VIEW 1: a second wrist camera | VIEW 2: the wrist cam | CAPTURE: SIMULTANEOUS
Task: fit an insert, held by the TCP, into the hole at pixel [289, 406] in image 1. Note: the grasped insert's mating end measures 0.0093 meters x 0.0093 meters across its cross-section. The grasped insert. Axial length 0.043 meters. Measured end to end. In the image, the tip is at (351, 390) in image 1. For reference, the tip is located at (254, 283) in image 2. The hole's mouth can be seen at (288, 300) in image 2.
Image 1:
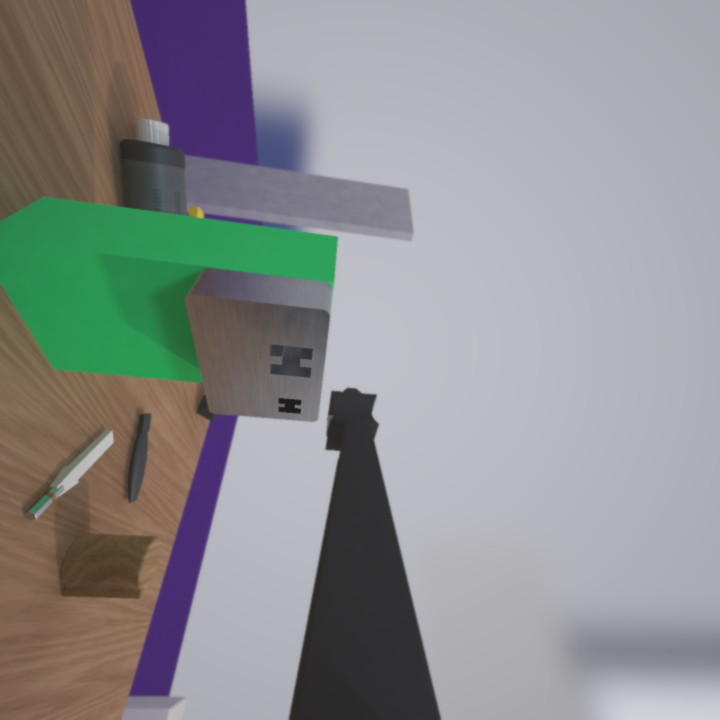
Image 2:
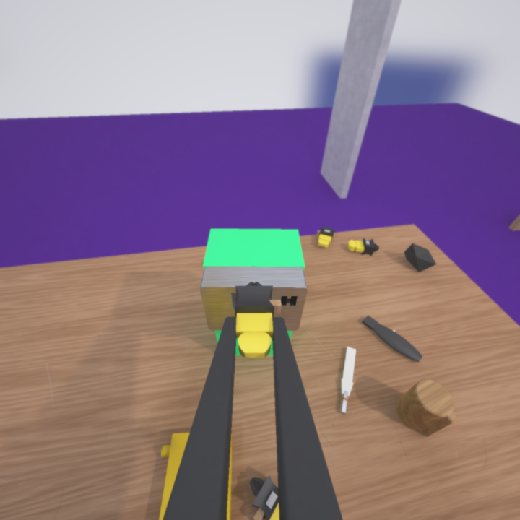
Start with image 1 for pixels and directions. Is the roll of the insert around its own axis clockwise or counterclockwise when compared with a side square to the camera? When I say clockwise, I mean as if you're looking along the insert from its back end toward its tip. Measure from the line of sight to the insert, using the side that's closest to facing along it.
Clockwise
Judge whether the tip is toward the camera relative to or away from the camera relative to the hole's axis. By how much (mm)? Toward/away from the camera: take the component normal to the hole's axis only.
23.0 mm toward
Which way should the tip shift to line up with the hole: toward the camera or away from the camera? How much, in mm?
23.0 mm away
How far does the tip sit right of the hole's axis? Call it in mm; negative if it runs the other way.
+26.3
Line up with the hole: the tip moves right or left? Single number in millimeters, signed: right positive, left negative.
-26.3
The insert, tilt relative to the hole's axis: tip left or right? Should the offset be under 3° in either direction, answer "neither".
neither
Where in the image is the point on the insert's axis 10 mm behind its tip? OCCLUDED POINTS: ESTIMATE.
(351, 410)
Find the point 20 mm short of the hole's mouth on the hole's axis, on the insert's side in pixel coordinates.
(283, 443)
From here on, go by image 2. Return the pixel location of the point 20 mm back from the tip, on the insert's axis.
(254, 312)
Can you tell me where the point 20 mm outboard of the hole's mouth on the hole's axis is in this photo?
(291, 327)
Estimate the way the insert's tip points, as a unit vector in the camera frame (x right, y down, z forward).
[-0.02, -0.67, 0.74]
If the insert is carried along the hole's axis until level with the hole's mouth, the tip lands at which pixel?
(254, 274)
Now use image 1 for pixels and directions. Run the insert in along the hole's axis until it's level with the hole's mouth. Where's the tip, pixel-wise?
(351, 378)
